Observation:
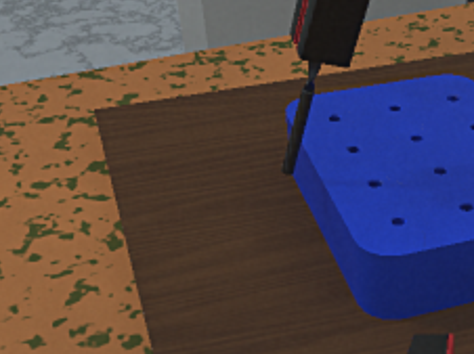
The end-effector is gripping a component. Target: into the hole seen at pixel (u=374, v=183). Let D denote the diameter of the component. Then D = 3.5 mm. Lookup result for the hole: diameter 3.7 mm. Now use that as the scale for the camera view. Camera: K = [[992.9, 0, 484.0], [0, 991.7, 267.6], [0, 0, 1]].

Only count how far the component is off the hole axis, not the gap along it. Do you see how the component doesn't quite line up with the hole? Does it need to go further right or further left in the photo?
It needs to go further right.

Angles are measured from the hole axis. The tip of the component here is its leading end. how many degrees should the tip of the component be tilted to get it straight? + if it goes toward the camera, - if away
-3°

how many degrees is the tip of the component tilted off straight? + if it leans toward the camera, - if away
+3°

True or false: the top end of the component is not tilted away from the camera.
False

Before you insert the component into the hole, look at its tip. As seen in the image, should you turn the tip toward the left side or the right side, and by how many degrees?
The right side, 17 degrees

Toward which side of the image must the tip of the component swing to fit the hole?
Right
